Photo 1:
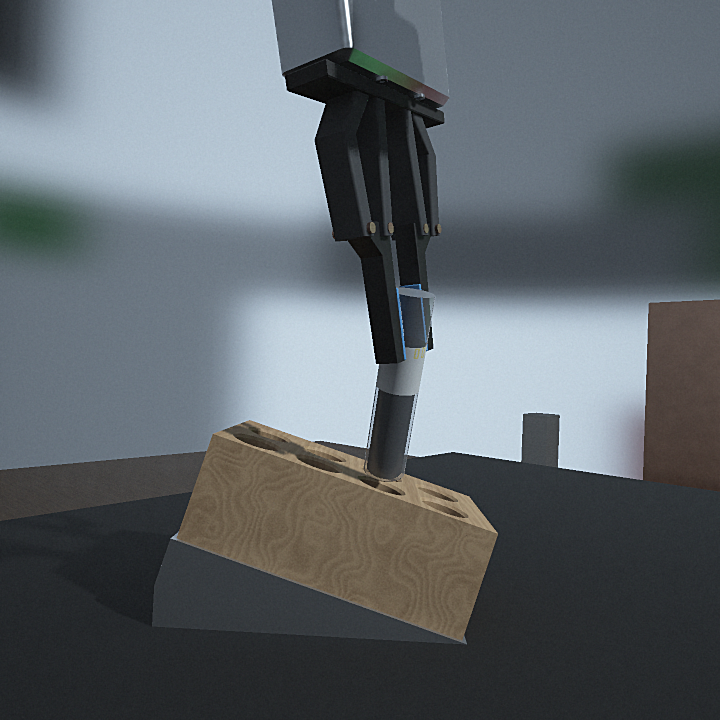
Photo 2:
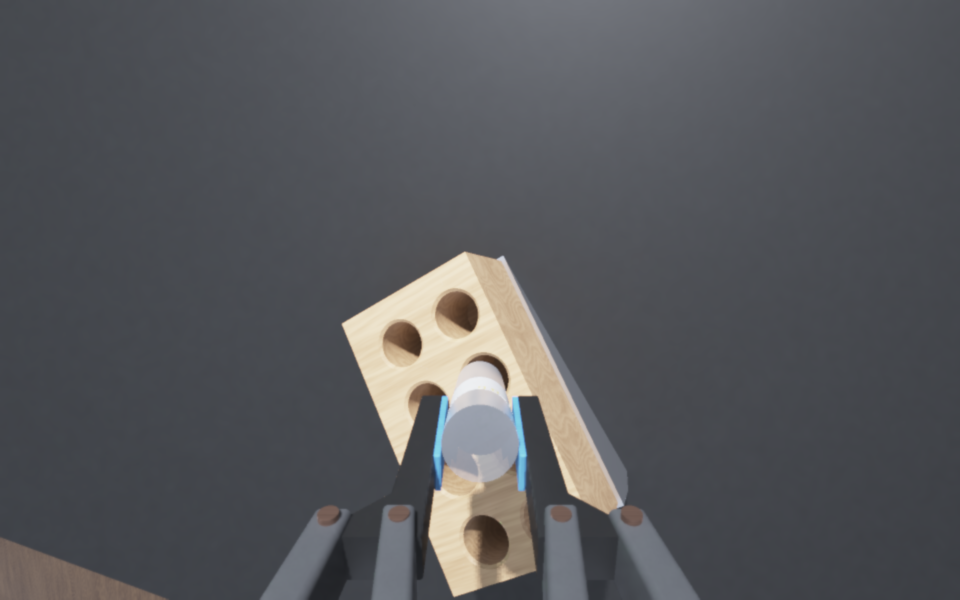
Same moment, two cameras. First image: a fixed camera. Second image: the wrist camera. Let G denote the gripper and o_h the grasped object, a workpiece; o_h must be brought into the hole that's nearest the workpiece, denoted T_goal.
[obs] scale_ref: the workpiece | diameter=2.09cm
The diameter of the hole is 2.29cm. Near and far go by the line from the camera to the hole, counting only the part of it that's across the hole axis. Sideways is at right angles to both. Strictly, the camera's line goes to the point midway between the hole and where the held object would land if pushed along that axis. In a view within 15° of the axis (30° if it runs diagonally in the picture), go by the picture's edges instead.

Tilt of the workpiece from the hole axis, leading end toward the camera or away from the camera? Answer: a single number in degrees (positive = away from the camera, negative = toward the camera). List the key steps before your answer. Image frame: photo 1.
If it were straight, the workpiece would be seen about 81° from end-on
It's seen about 61° from end-on
Its tail end leans 81 - 61 = 20° toward the camera, so its leading end points away from the camera
Answer: 20

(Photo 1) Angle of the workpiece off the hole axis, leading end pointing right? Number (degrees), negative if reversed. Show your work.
Leading end at [383, 472]
50 mm back along its center line: [398, 380]
If it were straight, that would be at [415, 379]
The difference has a component of 14.9 px left
At about 2.03 px/mm, that's 14.9 / 2.03 = 7.3 mm
Its tail end leans asin(7.3 / 50) = 8° that way, so its leading end points right
Answer: 8

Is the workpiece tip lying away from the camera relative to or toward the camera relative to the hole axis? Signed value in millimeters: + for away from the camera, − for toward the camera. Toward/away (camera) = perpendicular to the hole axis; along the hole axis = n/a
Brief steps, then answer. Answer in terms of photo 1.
Photo 1: leading end at [383, 472], hole at [381, 485]
Photo 2: leading end at [479, 384], hole at [484, 379]
Let g be the gap along the axis, d the offset away from photo 1's camera, and s the offset to the right in photo 1
s ≈ -1.1 mm
In photo 1 it looks 6.5 mm out along the axis: 0.98 g + 0.18 d = 6.5
In photo 2 it looks 2.6 mm out along the axis: 0.39 g + 0.92 d - 0.01 s = 2.6
Solving: g = 6.6 mm, d = 0.0 mm
Answer: 0.0
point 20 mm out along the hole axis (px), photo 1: [394, 448]
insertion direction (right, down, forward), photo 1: [-0.32, 0.95, -0.02]
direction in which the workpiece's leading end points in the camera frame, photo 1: [-0.13, 0.94, 0.30]
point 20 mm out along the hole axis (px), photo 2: [467, 386]
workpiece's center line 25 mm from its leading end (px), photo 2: [479, 394]
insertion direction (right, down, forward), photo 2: [0.37, 0.01, 0.93]
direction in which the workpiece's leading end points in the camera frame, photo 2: [0.00, 0.00, 1.00]
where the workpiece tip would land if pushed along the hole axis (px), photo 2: [485, 382]
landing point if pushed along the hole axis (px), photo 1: [379, 484]
